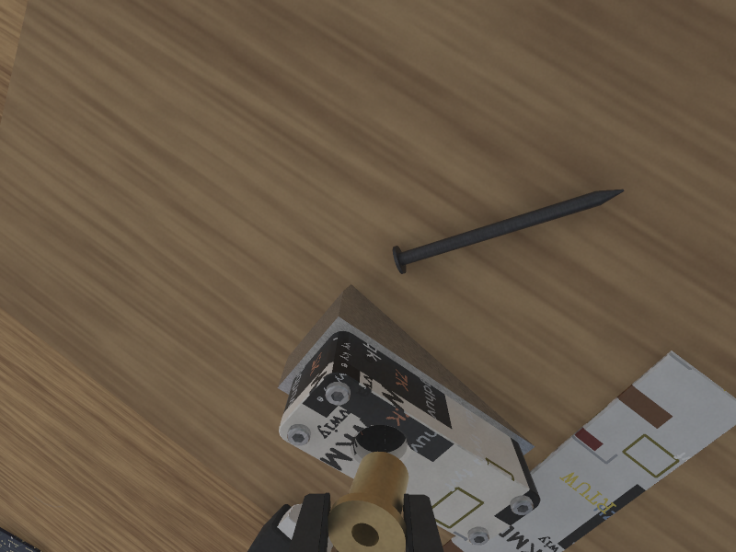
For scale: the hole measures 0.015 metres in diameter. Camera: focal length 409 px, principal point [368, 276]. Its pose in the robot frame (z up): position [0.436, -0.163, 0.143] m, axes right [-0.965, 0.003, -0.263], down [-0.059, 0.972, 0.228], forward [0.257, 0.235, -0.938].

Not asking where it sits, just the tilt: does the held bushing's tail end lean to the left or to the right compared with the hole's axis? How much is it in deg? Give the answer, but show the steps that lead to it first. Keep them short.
Leading end at [383, 473]
10 mm back along its center line: [373, 507]
If it were straight, that would be at [384, 514]
The difference has a component of 10.6 px to the left
At about 4.77 px/mm, that's 10.6 / 4.77 = 2.2 mm
Its tail end leans asin(2.2 / 10) = 13° that way, so its leading end points to the right
So: left, 13°

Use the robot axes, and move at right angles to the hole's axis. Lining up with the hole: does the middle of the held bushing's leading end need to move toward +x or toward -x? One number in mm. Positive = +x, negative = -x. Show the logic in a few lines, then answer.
Move to the right ≈ -0.7 mm, along [-0.97, -0.01, -0.24]
Move away from the viewer ≈ 9.6 mm, along [0.03, 0.98, -0.19]
x: -0.7 × -0.97 + 9.6 × 0.03 = 1.0 mm
So: 1.0

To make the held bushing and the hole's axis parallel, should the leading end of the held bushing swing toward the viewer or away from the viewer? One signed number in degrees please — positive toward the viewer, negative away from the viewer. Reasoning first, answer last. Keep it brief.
Leading end at [383, 473]
10 mm back along its center line: [373, 507]
If it were straight, that would be at [384, 514]
The difference has a component of 5.0 px toward the viewer
At about 3.2 px/mm, that's 5.0 / 3.2 = 1.6 mm
Its tail end leans asin(1.6 / 10) = 9° that way, so its leading end points away from the viewer
So: 9

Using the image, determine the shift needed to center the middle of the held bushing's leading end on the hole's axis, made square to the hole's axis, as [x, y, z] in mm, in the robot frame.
[1.0, 9.5, -1.6]

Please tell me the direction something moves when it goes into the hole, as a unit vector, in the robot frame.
[0.23, -0.19, -0.95]

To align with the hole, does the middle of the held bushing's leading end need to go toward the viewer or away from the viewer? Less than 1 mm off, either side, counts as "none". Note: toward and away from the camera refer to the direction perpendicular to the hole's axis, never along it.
away

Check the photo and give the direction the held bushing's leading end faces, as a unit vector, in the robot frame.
[0.01, -0.03, -1.00]

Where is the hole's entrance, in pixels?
[380, 448]

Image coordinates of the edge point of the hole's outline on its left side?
[353, 447]

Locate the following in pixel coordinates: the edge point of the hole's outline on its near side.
[380, 427]

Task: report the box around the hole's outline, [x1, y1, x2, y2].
[353, 427, 407, 467]

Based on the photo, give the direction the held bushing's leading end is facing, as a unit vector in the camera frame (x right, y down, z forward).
[0.25, -0.26, 0.93]

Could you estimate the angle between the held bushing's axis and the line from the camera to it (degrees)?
43°

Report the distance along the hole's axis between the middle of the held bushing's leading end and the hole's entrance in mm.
16.3 mm

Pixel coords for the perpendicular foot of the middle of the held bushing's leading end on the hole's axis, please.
[380, 501]

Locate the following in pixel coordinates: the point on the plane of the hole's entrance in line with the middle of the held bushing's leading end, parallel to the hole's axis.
[383, 421]

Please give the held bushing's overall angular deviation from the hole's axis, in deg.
16°
